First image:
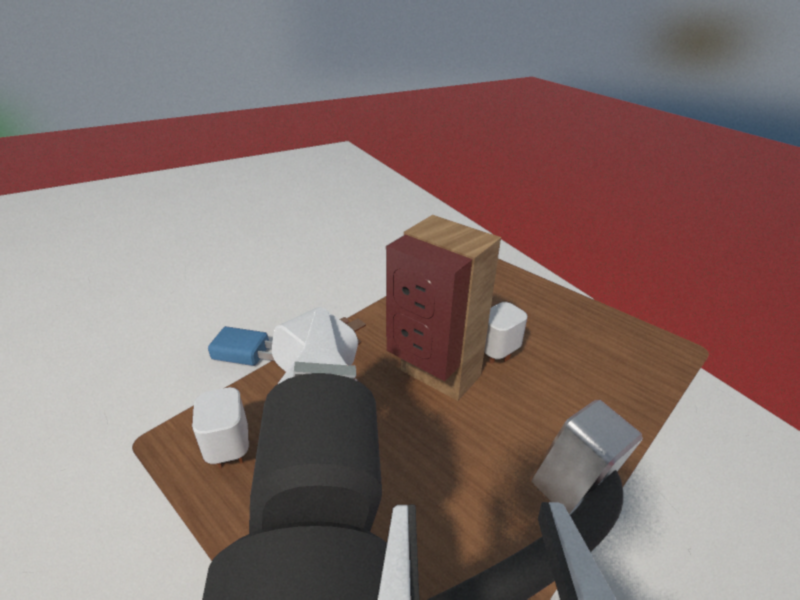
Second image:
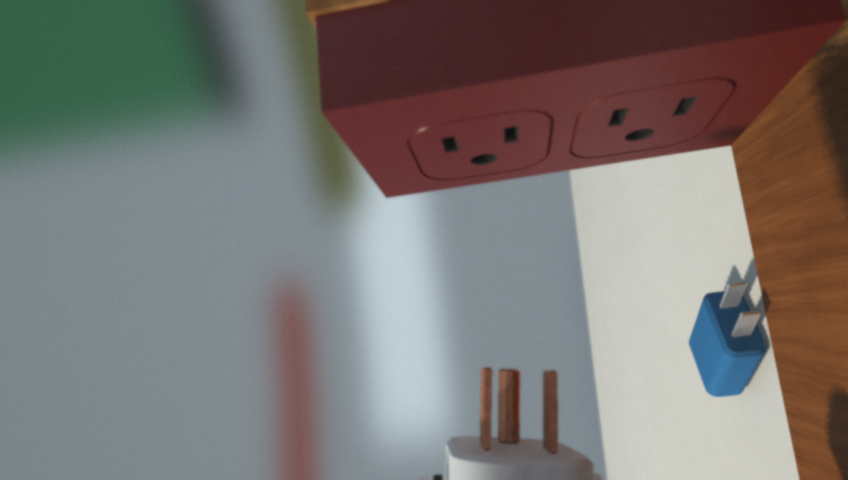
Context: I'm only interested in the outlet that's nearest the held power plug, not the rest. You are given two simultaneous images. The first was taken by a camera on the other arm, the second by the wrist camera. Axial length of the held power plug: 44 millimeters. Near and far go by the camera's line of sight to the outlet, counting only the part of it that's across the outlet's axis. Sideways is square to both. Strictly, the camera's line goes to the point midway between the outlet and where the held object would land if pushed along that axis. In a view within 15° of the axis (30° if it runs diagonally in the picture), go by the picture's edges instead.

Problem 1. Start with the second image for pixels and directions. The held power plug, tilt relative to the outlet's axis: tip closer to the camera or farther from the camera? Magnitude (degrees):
0 degrees

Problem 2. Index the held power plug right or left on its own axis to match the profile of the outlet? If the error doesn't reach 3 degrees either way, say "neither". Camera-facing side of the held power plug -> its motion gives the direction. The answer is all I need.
Left

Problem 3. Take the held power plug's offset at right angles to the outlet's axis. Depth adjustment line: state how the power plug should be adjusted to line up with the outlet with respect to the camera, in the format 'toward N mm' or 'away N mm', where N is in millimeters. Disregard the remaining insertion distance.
toward 8.0 mm

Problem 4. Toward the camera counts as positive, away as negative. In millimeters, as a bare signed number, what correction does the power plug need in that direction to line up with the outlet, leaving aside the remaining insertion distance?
8.0

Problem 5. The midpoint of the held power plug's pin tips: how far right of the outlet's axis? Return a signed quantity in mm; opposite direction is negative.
0.3
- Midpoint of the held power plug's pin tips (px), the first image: (353, 325)
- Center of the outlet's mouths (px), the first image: (413, 294)
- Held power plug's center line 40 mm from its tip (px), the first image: (300, 354)
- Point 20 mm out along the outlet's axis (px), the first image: (393, 309)
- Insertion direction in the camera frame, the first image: [0.60, -0.46, 0.66]
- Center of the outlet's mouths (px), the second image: (482, 149)
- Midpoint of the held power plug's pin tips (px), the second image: (513, 368)
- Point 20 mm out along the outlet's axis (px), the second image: (494, 238)
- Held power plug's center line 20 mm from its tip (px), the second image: (513, 470)
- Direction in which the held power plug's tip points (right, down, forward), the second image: [0.04, -0.97, 0.22]
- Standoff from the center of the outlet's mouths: 46.4 mm
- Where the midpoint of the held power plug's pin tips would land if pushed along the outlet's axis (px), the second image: (485, 162)
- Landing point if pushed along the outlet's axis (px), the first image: (403, 289)

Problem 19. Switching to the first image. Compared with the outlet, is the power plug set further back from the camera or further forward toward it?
Further back

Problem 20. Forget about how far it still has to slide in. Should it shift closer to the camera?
Yes

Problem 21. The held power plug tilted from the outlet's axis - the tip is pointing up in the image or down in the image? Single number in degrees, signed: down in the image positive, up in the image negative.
6

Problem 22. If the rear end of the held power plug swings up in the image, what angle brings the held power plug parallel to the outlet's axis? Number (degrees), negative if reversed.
-6
